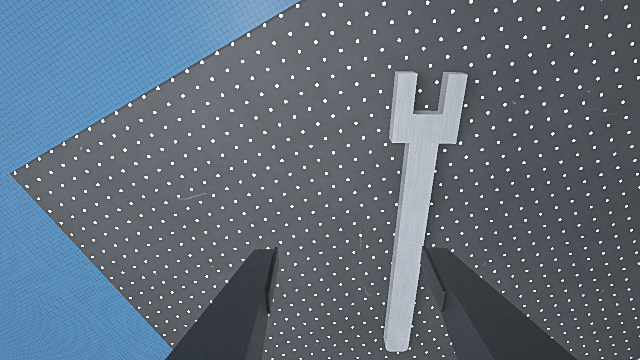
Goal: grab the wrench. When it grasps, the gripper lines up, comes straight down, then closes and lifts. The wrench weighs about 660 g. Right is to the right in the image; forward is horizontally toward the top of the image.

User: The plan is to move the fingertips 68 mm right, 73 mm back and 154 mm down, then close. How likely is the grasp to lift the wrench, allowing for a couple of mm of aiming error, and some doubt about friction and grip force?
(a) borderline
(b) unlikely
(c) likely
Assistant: c

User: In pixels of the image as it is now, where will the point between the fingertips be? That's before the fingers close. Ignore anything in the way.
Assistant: (414, 221)

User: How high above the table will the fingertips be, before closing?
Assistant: 9 mm

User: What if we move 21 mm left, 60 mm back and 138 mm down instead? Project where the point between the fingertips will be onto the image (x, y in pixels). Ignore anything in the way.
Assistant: (306, 216)

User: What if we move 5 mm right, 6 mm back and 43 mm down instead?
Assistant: (353, 214)

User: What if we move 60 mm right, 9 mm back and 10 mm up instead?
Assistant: (522, 293)
